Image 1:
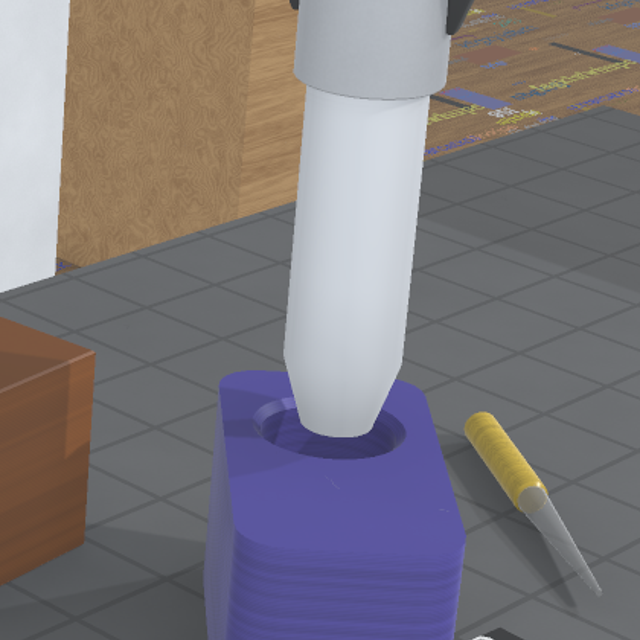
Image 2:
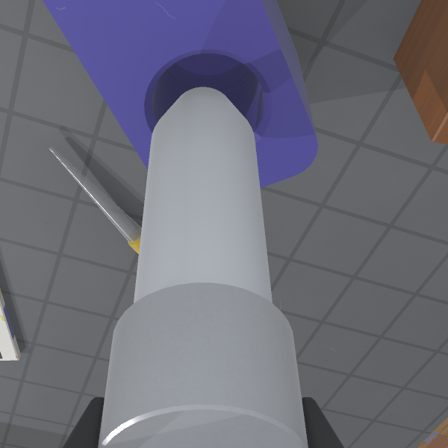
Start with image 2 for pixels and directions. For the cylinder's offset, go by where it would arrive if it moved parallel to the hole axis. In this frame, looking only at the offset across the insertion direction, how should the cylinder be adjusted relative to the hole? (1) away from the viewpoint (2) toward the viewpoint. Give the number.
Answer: 2
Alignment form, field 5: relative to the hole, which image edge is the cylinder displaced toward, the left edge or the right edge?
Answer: Left edge
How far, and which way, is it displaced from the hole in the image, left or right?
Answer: 1 mm left
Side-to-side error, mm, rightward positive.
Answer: -1 mm
